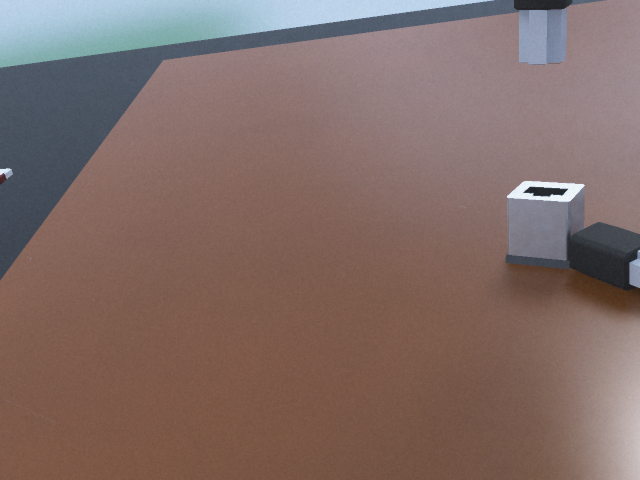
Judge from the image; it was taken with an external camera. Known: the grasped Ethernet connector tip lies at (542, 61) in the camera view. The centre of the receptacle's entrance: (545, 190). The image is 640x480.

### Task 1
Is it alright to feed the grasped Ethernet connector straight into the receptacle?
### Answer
Not yet. Move the grasped Ethernet connector 0.8 mm right and 2.5 mm to the far side. Then guide it straight in.
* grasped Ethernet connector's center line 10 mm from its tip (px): (542, 25)
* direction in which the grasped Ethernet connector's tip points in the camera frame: [0.07, 0.93, 0.35]
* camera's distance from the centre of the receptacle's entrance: 28.4 cm
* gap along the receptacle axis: 39.0 mm
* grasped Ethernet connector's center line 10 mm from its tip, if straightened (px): (542, 25)
